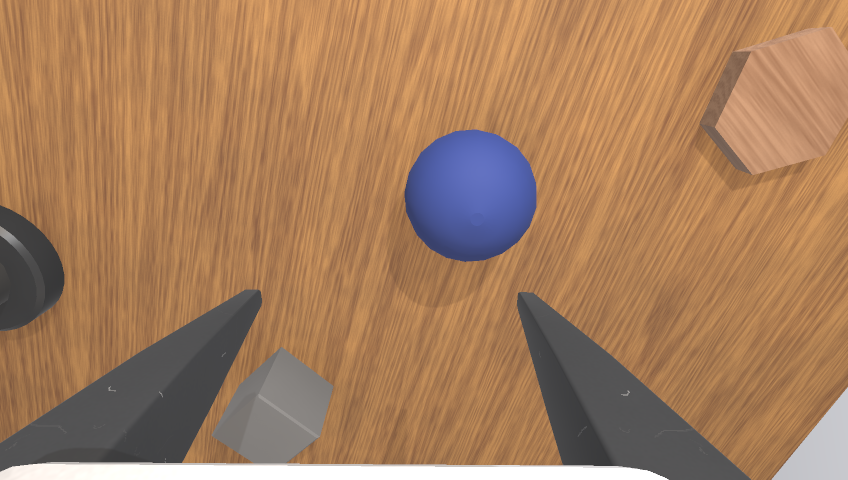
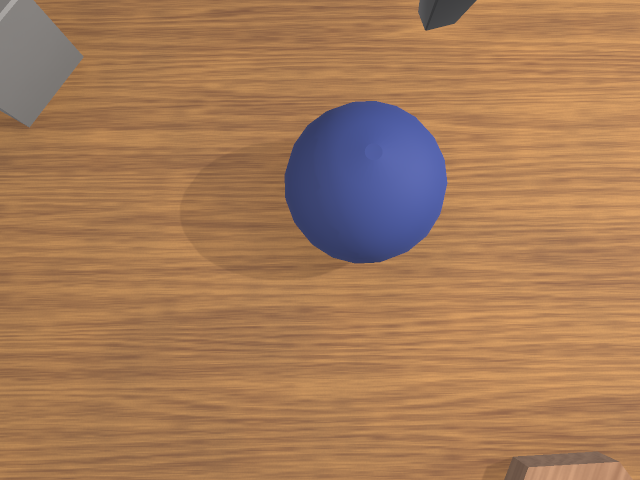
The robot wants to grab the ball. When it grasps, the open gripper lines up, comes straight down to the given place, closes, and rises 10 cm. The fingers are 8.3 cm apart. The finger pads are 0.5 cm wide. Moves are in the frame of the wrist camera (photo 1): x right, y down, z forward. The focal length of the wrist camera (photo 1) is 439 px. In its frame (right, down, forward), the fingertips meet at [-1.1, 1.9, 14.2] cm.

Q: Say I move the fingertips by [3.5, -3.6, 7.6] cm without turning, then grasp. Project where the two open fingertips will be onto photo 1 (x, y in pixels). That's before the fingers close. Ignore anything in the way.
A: [387, 203] and [554, 205]

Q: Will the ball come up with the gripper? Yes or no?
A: No

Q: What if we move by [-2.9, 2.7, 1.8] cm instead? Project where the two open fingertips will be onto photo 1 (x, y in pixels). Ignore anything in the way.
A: [199, 363] and [426, 365]

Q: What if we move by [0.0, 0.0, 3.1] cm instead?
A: [291, 286] and [501, 288]

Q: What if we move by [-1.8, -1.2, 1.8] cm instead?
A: [231, 257] and [458, 260]

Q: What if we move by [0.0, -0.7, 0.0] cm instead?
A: [261, 275] and [517, 278]

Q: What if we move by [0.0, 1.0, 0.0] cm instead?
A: [261, 326] and [517, 328]

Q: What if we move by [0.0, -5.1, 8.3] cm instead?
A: [321, 175] and [483, 177]

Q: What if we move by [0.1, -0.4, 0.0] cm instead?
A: [264, 282] and [520, 285]
